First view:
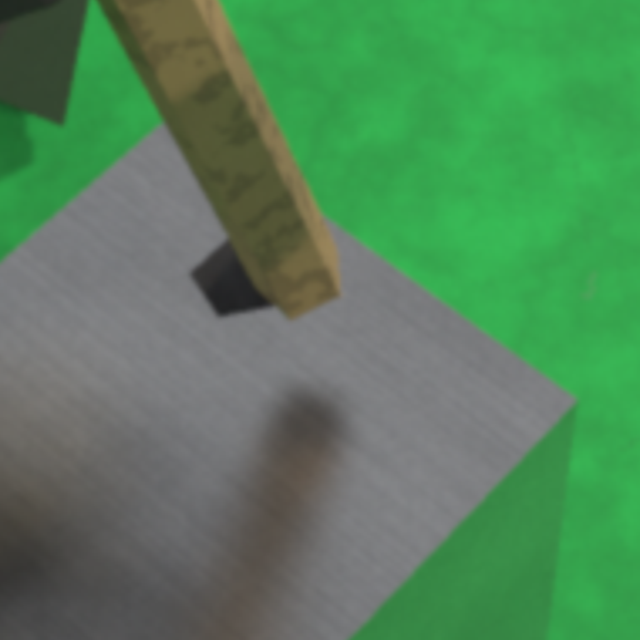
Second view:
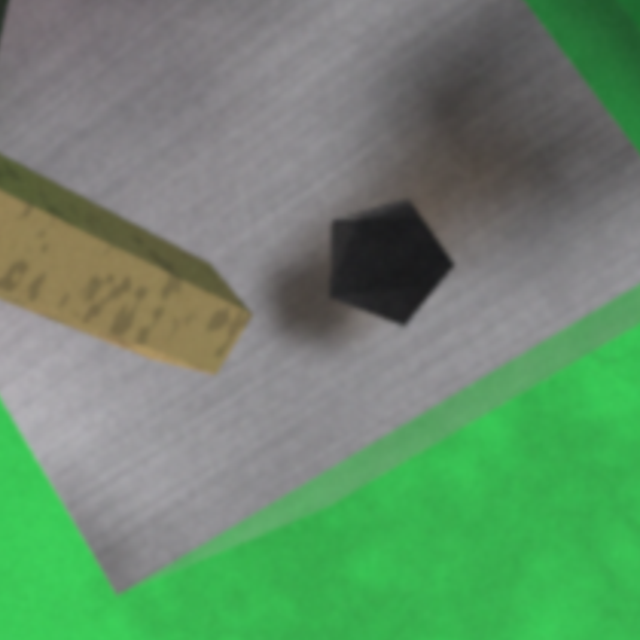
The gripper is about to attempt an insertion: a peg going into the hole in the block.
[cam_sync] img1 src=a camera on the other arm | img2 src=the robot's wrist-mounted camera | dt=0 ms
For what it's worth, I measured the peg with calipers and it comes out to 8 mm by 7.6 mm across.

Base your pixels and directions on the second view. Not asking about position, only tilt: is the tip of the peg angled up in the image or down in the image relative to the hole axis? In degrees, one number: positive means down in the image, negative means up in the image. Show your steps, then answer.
Tip at (195, 320)
20 mm back along its center line: (71, 264)
If it were straight, that would be at (74, 338)
The difference has a component of 73.3 px up in the image
At about 16.19 px/mm, that's 73.3 / 16.19 = 4.5 mm
Its tail end leans asin(4.5 / 20) = 13° that way, so its tip points down in the image
Answer: 13
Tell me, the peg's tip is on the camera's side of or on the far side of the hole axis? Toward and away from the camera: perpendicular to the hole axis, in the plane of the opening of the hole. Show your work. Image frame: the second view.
The second view: tip at (195, 320), hole at (385, 261)
The first view: tip at (301, 278), hole at (240, 277)
Let g be the gap along the axis, d the offset away from the second view's camera, and s the offset downward in the second view
s ≈ 2.6 mm
In the second view it looks 13.0 mm out along the axis: 0.28 g + 0.96 d - 0.03 s = 13.0
In the first view it looks -0.6 mm out along the axis: 0.55 g - 0.8 d + 0.24 s = -0.6
Solving: g = 12.4 mm, d = 10.0 mm
Answer: far side
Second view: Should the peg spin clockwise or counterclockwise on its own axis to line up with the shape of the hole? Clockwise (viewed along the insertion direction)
clockwise
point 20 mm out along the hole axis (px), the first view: (228, 151)
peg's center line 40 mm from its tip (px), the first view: (169, 24)
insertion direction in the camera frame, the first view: [-0.01, 0.56, 0.83]
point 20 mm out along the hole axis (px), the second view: (294, 269)
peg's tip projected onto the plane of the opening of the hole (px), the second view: (256, 312)
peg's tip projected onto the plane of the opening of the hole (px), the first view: (305, 352)
